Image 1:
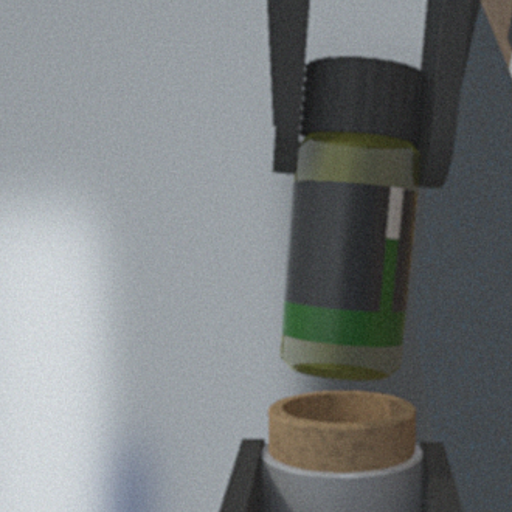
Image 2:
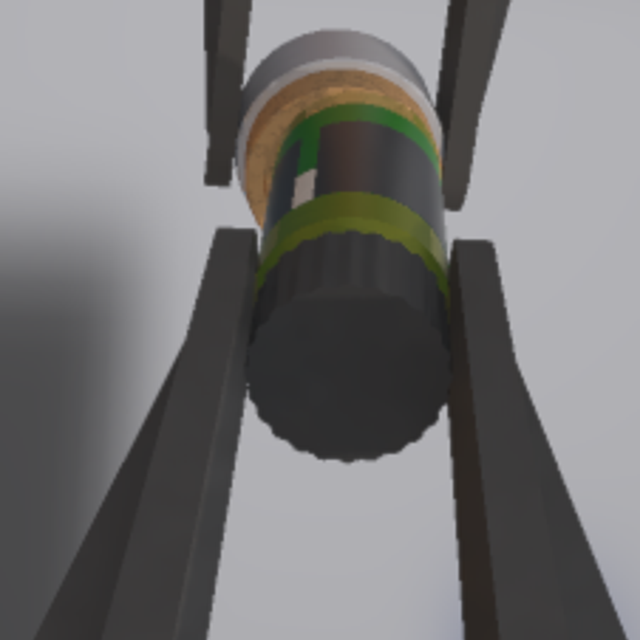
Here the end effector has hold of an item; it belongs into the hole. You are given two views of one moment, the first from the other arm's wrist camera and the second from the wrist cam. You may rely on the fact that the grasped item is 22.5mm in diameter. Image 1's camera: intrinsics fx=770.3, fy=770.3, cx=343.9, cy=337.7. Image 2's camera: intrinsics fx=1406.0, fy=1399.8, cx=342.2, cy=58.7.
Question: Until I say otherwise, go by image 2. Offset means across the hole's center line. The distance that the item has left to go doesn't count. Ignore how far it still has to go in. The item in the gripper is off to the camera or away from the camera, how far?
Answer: To the camera, 6.2 mm.

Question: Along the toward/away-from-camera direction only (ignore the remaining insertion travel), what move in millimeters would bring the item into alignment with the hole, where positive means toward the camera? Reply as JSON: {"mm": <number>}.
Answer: {"mm": -6.2}

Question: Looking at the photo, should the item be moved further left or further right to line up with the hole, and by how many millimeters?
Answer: Further left, 2.3 mm

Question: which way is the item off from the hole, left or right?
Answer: right

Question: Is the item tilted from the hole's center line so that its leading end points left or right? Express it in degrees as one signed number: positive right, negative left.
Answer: 5

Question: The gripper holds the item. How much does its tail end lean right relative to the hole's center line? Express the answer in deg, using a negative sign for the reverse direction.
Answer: -5

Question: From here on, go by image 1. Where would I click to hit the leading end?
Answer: (339, 371)

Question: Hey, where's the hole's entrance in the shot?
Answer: (342, 406)

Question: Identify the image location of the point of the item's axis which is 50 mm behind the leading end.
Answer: (363, 94)

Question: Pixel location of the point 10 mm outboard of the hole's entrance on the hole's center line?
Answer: (342, 356)

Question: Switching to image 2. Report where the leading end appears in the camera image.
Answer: (357, 161)

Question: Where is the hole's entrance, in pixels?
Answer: (343, 180)

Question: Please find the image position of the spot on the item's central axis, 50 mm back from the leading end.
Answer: (349, 355)

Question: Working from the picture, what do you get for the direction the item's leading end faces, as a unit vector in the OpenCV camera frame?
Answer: [0.03, -0.34, 0.94]

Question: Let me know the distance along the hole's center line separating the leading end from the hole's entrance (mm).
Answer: 8.4 mm

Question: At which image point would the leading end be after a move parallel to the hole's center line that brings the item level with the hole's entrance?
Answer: (353, 139)

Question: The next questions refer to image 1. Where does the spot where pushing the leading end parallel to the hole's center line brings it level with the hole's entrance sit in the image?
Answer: (339, 415)

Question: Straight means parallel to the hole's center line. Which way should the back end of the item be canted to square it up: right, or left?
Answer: It should be canted left.

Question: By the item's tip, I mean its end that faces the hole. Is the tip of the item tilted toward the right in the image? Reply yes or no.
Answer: no
